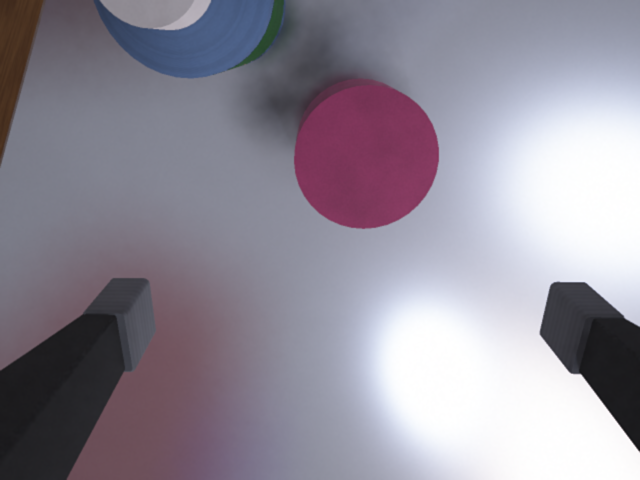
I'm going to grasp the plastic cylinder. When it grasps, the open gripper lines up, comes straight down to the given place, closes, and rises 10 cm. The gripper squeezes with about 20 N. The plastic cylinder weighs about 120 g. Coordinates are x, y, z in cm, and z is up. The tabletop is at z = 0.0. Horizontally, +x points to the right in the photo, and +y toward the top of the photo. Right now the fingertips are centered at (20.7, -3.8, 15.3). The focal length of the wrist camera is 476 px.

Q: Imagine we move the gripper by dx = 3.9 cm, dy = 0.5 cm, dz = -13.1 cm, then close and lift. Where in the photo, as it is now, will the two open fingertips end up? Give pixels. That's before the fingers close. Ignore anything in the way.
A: (314, 161) and (505, 164)

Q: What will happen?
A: A finger hits the plastic cylinder on the way in.

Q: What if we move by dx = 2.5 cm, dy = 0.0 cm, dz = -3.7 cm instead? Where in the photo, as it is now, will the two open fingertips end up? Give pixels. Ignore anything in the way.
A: (270, 245) and (569, 248)

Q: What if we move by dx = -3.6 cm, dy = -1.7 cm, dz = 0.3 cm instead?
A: (15, 372) and (395, 374)

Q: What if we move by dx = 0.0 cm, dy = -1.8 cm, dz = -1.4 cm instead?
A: (177, 335) and (510, 337)

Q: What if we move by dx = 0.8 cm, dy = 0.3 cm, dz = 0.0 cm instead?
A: (184, 294) and (577, 297)

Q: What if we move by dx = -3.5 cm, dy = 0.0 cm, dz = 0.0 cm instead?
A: (8, 307) and (402, 310)

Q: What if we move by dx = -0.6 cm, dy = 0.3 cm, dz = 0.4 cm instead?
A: (123, 303) and (529, 307)
